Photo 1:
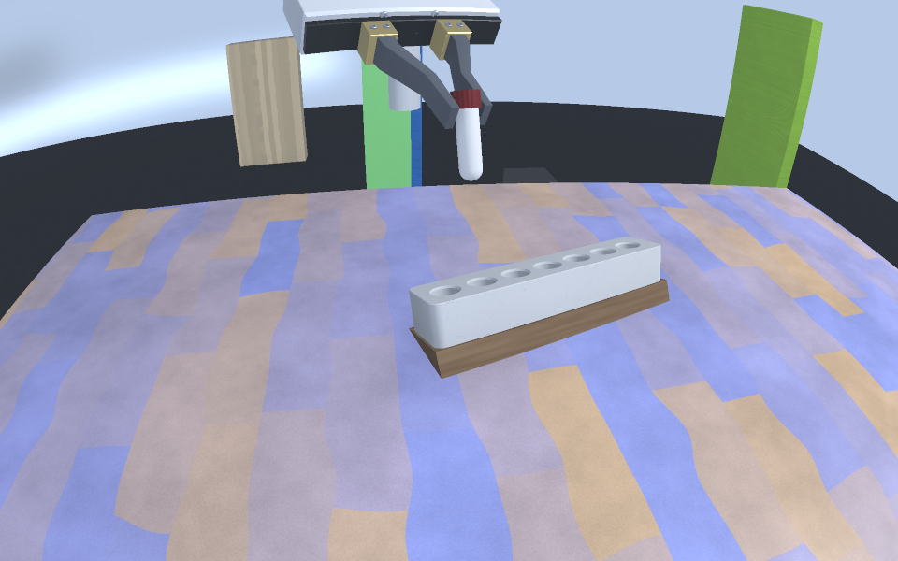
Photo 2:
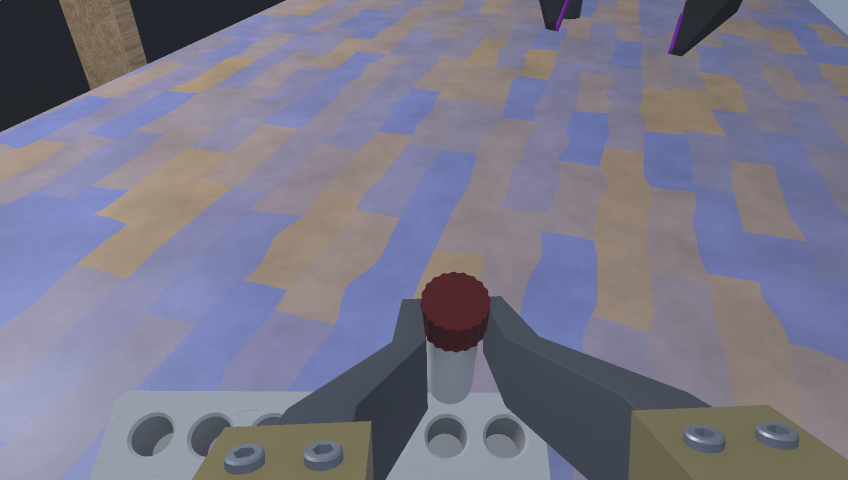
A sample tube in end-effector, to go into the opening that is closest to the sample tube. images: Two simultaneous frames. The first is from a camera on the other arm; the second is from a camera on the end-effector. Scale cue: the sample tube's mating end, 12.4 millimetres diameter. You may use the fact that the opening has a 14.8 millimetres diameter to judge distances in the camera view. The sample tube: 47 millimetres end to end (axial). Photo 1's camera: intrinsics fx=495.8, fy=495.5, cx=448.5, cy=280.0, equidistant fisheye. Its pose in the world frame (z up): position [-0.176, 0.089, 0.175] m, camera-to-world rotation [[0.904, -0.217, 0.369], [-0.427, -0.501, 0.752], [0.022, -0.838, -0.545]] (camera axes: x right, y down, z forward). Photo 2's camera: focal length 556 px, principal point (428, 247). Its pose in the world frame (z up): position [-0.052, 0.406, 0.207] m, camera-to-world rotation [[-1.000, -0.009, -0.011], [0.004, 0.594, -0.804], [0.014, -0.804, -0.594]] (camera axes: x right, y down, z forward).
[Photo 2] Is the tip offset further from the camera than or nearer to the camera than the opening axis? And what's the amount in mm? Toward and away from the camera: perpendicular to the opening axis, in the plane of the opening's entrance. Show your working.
Photo 2: tip at (449, 390), opening at (447, 436)
Photo 1: tip at (471, 180), opening at (481, 281)
Let g be the gap along the axis, d the offset away from photo 2's camera, and s the offset to the right in photo 2
s ≈ -1.2 mm
In photo 2 it looks 12.4 mm out along the axis: 0.29 g + 0.96 d + 0.01 s = 12.4
In photo 1 it looks 53.0 mm out along the axis: 0.96 g - 0.28 d - 0.09 s = 53.0
Solving: g = 54.1 mm, d = -3.4 mm
=> Nearer, 3.4 mm

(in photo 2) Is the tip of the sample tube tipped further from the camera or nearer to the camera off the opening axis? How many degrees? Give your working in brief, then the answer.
If it were straight, the sample tube would be seen about 21° from end-on
It's seen about 24° from end-on
Its tail end leans 24 - 21 = 3° further from the camera, so its tip points nearer to the camera
=> Nearer, 3 deg

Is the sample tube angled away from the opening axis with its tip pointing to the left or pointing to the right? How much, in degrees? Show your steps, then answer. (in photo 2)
Tip at (449, 390)
30 mm back along its center line: (452, 338)
If it were straight, that would be at (454, 344)
The difference has a component of 2.5 px to the left
At about 4.12 px/mm, that's 2.5 / 4.12 = 0.6 mm
Its tail end leans asin(0.6 / 30) = 1° that way, so its tip points to the right
=> Right, 1 deg
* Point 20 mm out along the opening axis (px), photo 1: (478, 245)
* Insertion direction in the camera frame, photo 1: [0.11, 0.95, 0.29]
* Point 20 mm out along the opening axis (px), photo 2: (449, 418)
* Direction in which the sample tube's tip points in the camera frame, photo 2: [0.00, 0.62, 0.78]
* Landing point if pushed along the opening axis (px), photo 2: (442, 445)
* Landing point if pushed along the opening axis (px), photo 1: (481, 279)
